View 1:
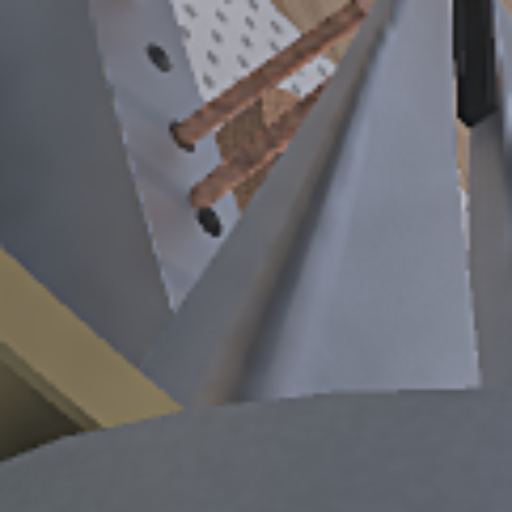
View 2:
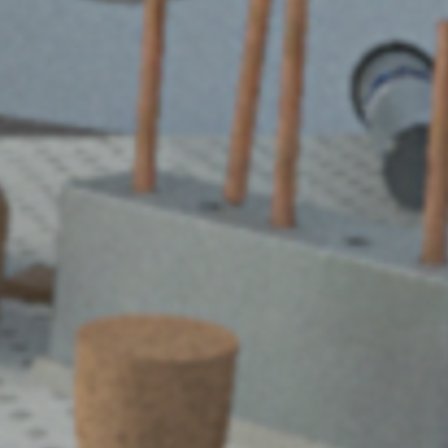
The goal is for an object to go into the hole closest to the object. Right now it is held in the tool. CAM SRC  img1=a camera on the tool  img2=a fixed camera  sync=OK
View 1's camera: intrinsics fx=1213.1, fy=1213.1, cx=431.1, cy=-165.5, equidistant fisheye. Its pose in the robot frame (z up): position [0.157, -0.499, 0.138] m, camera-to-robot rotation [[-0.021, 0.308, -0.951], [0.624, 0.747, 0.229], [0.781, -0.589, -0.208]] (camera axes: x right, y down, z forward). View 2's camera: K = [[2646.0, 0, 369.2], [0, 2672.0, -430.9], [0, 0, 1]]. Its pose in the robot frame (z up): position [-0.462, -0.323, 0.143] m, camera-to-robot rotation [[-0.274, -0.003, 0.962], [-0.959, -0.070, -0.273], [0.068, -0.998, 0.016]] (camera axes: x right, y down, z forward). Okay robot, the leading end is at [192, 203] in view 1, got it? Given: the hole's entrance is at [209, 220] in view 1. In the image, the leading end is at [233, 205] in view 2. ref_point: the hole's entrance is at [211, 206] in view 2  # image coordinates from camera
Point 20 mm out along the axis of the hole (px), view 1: [302, 159]
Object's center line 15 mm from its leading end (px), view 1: [259, 150]
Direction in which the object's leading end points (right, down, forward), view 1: [-0.75, 0.65, 0.15]
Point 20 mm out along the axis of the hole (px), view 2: [219, 93]
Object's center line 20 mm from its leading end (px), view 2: [248, 94]
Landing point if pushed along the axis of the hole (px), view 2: [233, 206]
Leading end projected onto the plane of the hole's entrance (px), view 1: [192, 204]

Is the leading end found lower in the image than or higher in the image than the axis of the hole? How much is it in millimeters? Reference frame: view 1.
3.7 mm higher

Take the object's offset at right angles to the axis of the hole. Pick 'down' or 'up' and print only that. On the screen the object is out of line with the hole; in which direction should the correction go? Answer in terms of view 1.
down

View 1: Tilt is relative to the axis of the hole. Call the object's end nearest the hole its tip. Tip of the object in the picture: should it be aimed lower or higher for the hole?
higher

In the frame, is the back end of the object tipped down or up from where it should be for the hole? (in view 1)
up
